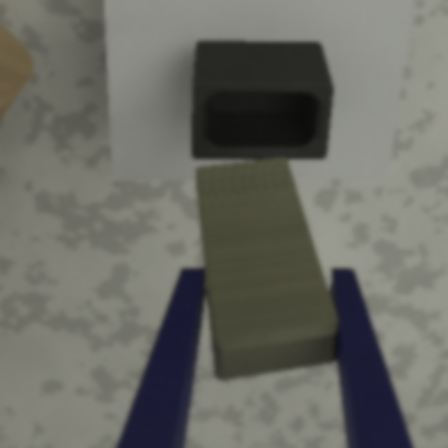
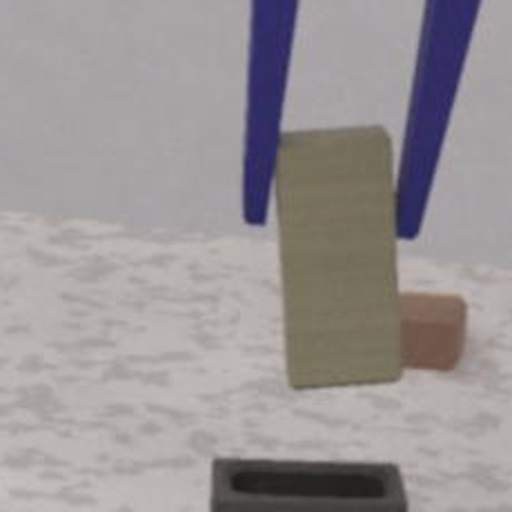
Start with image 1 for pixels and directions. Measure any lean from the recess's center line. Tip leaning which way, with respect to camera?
Away from the camera.
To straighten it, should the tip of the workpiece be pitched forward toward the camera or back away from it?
The tip should be pitched forward toward the camera.
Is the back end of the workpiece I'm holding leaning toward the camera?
Yes.
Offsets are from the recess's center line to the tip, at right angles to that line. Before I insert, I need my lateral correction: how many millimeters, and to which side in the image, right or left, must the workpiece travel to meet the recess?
3.8 mm, right
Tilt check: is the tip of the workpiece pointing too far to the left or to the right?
left
